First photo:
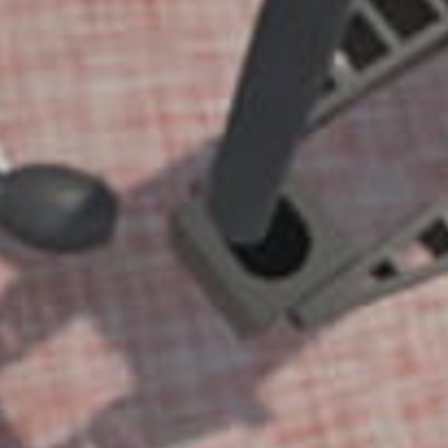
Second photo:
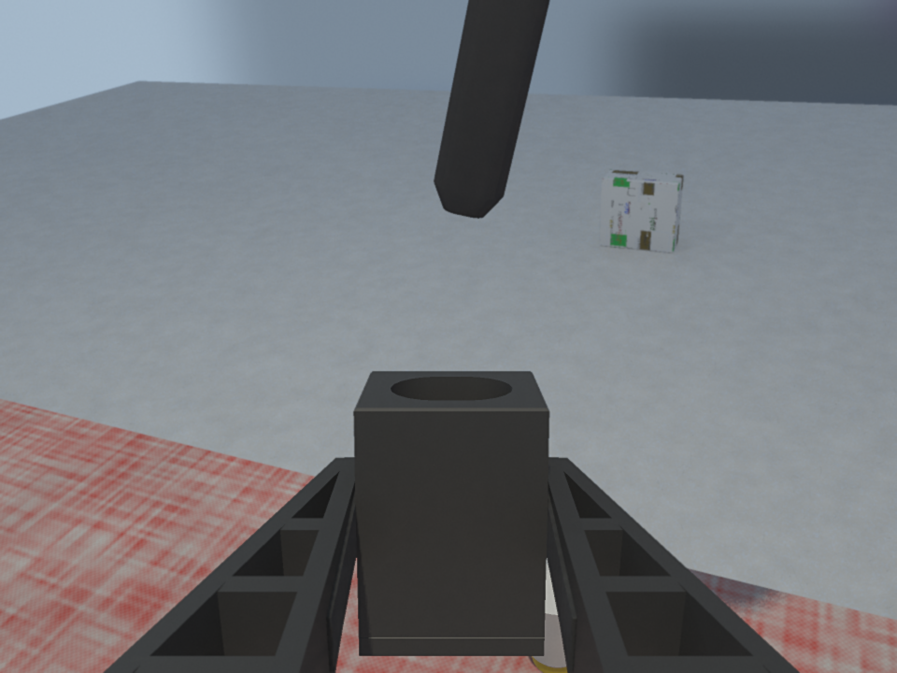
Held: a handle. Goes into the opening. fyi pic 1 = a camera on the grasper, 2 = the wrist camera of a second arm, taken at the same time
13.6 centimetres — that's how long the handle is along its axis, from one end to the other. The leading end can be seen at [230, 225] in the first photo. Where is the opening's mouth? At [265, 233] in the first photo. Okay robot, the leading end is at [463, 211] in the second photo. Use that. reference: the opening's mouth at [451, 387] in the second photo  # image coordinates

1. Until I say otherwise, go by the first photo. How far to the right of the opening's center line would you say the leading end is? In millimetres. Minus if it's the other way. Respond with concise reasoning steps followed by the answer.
Leading end at [230, 225], opening at [265, 233]
Gap along the axis ≈ 27.5 mm
Pushed straight in, it lands at [220, 253]
Its miss has a component of 44.6 px to the left
Scale that way ≈ 5.27 px/mm
Offset = 44.6 / 5.27 = 8.5 mm
Answer: -8.5
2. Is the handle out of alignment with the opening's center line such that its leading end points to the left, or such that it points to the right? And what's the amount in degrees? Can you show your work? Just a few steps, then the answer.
Leading end at [230, 225]
50 mm back along its center line: [300, 22]
If it were straight, that would be at [260, 141]
The difference has a component of 39.8 px to the right
At about 8.62 px/mm, that's 39.8 / 8.62 = 4.6 mm
Its back end leans asin(4.6 / 50) = 5° that way, so its leading end points to the left
Answer: 5° left
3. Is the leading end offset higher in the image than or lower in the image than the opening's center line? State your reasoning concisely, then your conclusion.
Leading end at [230, 225], opening at [265, 233]
Gap along the axis ≈ 27.5 mm
Pushed straight in, it lands at [220, 253]
Its miss has a component of 21.4 px toward the bottom of the picture
Scale that way ≈ 5.17 px/mm
Offset = 21.4 / 5.17 = 4.1 mm
Answer: Lower
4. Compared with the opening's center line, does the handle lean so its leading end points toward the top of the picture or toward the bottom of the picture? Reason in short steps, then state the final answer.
Leading end at [230, 225]
50 mm back along its center line: [300, 22]
If it were straight, that would be at [260, 141]
The difference has a component of 129.7 px toward the top of the picture
At about 8.03 px/mm, that's 129.7 / 8.03 = 16.2 mm
Its back end leans asin(16.2 / 50) = 19° that way, so its leading end points toward the bottom of the picture
Answer: Down
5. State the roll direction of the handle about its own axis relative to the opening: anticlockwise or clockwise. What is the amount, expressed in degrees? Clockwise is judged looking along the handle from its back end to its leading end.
3° clockwise
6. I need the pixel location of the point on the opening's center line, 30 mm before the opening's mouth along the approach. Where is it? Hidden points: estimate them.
[284, 199]
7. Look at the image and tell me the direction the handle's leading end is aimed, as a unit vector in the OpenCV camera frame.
[-0.28, 0.42, 0.86]
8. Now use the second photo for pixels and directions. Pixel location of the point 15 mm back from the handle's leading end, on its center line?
[483, 121]
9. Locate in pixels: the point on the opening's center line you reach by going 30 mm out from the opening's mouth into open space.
[451, 196]
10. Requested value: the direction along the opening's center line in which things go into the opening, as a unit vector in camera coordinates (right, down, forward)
[0.00, 0.98, 0.18]
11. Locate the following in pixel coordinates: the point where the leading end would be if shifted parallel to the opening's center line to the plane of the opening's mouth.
[463, 374]
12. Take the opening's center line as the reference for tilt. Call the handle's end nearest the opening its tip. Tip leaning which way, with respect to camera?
Away from the camera.
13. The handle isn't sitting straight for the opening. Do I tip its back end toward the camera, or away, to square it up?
Away
